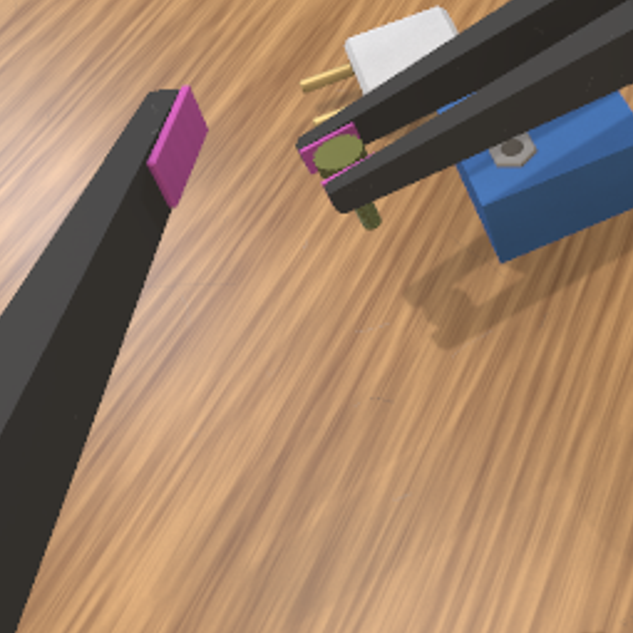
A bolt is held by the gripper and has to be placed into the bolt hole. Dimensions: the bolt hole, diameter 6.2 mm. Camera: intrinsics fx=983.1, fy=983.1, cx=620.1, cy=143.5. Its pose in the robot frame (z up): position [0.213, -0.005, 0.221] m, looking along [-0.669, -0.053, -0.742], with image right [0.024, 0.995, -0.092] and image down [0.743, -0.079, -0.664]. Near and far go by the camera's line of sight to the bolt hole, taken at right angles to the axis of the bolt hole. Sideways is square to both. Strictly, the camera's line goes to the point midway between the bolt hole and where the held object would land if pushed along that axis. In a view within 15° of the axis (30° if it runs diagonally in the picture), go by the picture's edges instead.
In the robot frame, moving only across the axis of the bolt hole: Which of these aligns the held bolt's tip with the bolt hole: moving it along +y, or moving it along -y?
+y
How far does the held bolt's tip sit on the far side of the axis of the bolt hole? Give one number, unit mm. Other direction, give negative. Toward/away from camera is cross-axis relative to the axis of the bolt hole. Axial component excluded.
-10.6
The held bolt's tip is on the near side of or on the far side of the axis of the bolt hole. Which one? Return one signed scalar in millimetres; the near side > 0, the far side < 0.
10.6
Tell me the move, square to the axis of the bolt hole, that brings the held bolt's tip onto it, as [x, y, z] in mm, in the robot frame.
[-23.7, 34.0, 0.0]
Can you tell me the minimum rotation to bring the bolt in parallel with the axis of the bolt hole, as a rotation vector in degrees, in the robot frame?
[-3, 4, 0]
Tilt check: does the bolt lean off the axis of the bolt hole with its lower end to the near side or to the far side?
Near side
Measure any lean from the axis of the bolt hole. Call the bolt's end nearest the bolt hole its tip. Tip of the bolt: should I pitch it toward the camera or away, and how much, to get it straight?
Away, 5°
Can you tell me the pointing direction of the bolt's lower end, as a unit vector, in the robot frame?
[0.07, 0.05, -1.00]
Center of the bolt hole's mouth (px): (512,147)
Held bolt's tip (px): (372,223)
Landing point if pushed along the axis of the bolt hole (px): (374,227)
